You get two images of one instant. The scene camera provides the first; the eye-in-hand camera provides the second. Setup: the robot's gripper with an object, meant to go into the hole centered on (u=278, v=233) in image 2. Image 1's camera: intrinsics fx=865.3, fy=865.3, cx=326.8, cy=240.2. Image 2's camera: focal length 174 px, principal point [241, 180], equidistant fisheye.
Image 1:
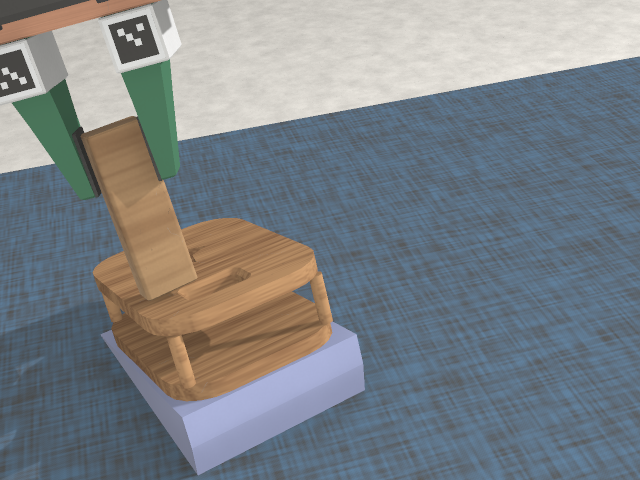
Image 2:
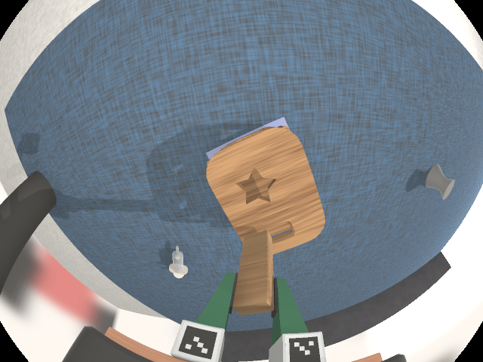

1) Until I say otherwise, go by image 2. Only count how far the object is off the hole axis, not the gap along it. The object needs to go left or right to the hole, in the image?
Right
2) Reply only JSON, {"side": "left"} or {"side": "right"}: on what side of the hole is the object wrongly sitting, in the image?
{"side": "left"}
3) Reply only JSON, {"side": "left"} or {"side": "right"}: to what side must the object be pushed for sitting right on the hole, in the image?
{"side": "right"}
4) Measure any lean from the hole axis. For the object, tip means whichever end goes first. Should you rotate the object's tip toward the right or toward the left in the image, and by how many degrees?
Toward the left, 3°
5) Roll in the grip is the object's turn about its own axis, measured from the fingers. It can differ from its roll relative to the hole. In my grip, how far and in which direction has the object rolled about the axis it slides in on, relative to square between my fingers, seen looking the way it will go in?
30° counterclockwise
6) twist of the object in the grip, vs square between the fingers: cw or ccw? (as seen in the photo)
ccw
